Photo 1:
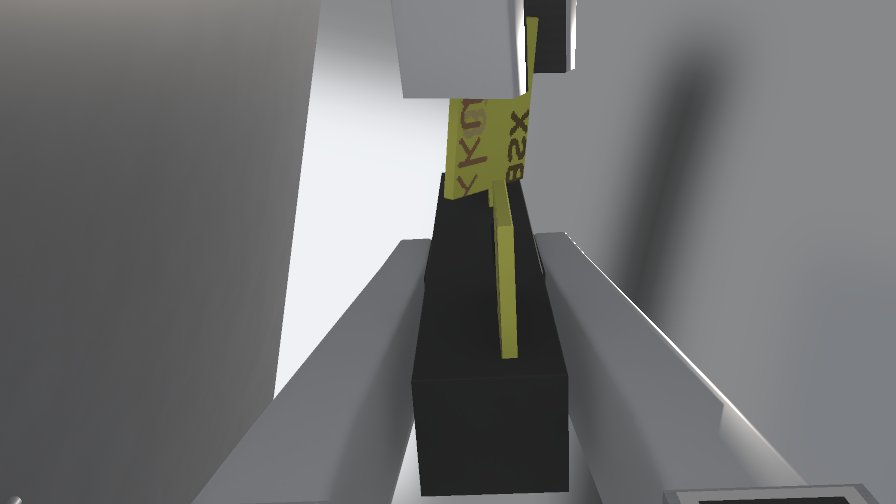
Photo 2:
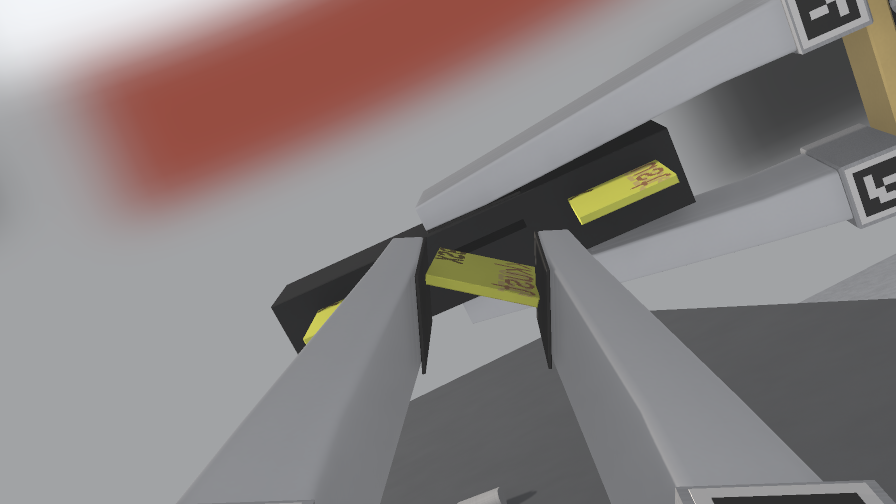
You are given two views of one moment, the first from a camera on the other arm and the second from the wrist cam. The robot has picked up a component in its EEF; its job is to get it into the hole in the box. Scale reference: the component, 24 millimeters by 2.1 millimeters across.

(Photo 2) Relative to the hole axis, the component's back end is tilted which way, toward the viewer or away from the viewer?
Toward

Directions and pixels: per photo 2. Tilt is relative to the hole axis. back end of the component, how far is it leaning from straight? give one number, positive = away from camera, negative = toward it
-6°

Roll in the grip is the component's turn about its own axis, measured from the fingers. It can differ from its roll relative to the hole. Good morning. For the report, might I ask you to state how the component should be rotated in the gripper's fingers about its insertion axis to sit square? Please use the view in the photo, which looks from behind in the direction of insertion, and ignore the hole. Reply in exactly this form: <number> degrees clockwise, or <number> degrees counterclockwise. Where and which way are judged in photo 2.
14 degrees counterclockwise

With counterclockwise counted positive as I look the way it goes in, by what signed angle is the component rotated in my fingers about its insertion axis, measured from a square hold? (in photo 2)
-14°

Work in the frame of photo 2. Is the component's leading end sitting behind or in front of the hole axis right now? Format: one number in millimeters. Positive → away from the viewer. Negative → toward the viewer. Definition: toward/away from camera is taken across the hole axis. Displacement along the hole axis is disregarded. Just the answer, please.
+2

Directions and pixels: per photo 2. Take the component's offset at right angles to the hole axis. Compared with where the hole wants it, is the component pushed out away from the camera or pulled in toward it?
Pushed out

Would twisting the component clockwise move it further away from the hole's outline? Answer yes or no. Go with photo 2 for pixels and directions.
Yes

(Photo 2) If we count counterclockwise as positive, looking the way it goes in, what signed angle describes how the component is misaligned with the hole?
-36°

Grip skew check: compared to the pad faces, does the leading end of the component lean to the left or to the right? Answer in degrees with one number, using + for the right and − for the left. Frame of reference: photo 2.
+3
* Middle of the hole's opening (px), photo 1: [497, 241]
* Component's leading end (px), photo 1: [485, 188]
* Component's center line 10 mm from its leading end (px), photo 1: [489, 137]
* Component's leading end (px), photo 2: [486, 261]
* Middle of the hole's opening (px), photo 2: [482, 241]
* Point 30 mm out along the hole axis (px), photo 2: [484, 278]
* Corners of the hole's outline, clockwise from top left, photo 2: [438, 256], [523, 218], [527, 226], [442, 264]
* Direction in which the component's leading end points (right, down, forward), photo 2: [0.08, -0.18, 0.98]
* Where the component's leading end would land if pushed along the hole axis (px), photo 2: [485, 248]
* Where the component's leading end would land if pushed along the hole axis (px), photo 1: [488, 242]
